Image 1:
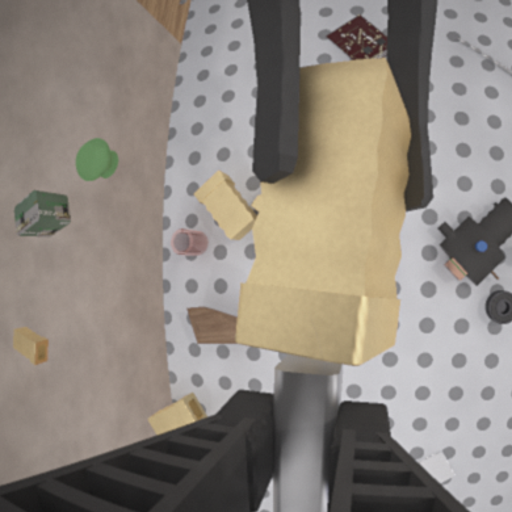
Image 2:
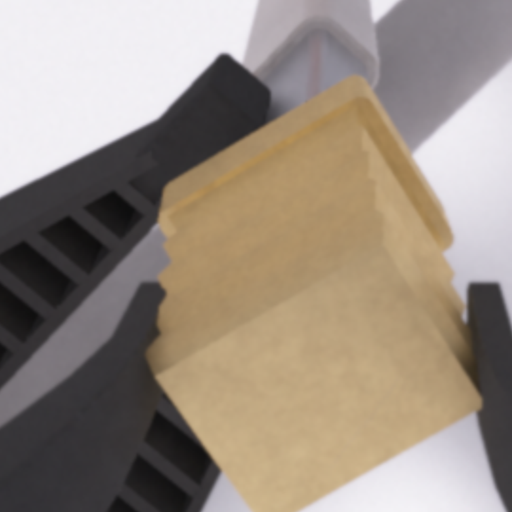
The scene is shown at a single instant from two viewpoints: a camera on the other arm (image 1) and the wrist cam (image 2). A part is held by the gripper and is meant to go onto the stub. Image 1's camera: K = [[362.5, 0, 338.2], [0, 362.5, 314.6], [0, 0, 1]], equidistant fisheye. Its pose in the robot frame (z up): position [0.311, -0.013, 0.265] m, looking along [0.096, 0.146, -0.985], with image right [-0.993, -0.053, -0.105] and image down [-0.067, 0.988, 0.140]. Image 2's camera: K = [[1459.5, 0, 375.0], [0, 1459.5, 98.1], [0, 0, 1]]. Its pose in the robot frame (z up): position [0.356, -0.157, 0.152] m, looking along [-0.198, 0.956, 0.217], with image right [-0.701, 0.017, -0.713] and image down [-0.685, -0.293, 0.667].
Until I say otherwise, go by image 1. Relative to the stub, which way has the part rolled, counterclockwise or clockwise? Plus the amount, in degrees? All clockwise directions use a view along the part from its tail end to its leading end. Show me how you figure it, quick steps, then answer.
Across its leading end, its midline runs from [274, 336] to [381, 354]
Matched to the stub, that would run from [268, 337] to [383, 351]
So it's rolled about 16° clockwise
Answer: clockwise, 16°

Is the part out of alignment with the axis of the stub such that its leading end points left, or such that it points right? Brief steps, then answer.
Leading end at [324, 344]
30 mm back along its center line: [343, 178]
If it were straight, that would be at [336, 176]
The difference has a component of 7.5 px right
At about 5.62 px/mm, that's 7.5 / 5.62 = 1.3 mm
Its tail end leans asin(1.3 / 30) = 2° that way, so its leading end points left
Answer: left

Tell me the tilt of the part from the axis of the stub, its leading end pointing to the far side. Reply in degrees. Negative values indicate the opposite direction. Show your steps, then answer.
If it were straight, the part would be seen about 80° from end-on
It's seen about 81° from end-on
Its tail end leans 81 - 80 = 1° to the far side, so its leading end points to the near side
Answer: -1

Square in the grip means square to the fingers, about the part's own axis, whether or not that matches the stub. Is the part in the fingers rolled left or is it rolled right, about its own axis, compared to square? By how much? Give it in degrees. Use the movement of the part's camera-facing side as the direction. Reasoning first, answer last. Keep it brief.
Across its leading end, its midline runs from [274, 336] to [381, 354]
Square in the fingers, that would run from [293, 335] to [365, 357]
So it's rolled about 31° right
Answer: right, 31°

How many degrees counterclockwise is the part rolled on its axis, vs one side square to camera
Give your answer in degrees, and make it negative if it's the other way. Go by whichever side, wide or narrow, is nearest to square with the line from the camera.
-21

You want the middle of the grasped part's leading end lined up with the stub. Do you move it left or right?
left

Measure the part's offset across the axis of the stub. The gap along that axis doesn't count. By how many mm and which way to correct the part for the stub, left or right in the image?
2.0 mm left

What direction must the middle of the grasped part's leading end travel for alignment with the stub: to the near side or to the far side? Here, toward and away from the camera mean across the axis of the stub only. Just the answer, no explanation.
far side

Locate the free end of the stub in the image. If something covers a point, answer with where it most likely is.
[312, 361]

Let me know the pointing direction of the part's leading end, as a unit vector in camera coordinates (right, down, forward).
[-0.11, 0.99, 0.07]

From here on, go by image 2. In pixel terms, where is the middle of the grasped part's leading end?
[305, 201]

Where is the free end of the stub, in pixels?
[299, 172]

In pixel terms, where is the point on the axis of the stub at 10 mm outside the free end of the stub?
[296, 200]

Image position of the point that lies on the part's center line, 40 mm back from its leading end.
[318, 351]

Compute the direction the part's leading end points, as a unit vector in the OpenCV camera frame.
[-0.08, -0.27, 0.96]

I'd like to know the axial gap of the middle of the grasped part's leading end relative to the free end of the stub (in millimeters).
3.5 mm

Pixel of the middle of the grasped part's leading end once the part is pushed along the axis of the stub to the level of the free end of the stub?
[305, 191]

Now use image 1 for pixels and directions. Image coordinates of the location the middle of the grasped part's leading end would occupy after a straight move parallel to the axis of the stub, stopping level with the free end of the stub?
[323, 363]
